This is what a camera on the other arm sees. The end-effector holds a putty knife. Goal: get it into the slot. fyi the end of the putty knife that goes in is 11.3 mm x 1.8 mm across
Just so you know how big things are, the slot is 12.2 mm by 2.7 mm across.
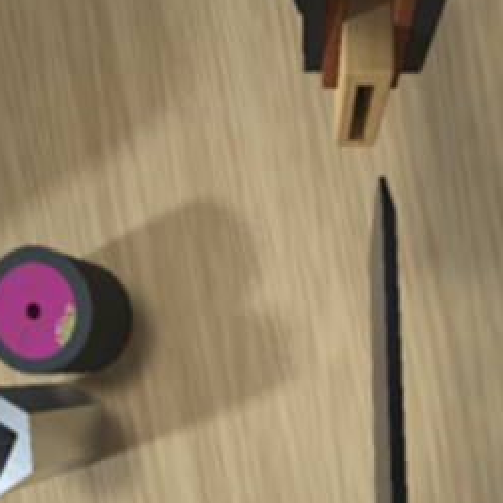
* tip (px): [380, 185]
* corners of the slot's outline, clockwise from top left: [356, 84], [377, 84], [364, 141], [347, 140]
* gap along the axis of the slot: 10.6 mm
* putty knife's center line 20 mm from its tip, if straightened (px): [380, 324]
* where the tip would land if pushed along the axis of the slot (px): [380, 114]
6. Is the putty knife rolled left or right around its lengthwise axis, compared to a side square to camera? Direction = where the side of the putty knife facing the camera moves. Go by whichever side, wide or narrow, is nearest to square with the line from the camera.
right
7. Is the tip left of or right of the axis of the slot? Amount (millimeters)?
2.7 mm right
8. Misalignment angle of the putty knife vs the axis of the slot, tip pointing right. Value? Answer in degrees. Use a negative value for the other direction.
-1.3
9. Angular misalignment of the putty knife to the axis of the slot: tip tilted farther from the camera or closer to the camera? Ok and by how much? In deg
9.8° farther
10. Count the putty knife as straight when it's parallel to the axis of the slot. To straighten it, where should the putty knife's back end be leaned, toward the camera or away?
It should be leaned away from the camera.
